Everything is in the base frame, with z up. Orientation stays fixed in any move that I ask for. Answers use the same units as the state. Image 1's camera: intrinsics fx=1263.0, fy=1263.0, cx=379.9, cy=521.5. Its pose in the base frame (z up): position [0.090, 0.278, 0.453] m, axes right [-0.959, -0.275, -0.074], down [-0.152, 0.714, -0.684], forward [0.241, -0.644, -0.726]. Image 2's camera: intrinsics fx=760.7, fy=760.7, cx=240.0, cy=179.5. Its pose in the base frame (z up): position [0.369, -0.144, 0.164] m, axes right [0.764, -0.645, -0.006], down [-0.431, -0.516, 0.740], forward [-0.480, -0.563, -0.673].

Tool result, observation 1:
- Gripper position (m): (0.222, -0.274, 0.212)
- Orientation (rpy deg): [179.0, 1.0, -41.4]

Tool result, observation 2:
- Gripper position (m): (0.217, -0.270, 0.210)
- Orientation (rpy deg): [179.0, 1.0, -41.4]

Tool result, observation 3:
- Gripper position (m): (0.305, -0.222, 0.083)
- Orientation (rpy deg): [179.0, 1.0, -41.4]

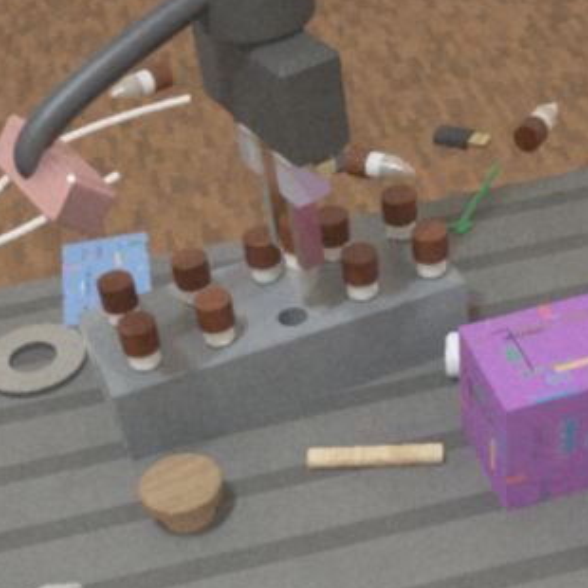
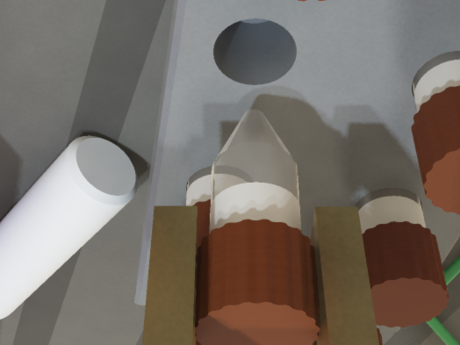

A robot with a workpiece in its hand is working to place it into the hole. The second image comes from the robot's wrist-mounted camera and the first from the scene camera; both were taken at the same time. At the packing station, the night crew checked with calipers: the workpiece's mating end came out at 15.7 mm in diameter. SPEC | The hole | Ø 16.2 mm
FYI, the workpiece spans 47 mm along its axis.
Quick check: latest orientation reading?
[179.0, 1.0, -41.4]
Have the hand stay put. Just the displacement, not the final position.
(0.000, 0.000, 0.000)
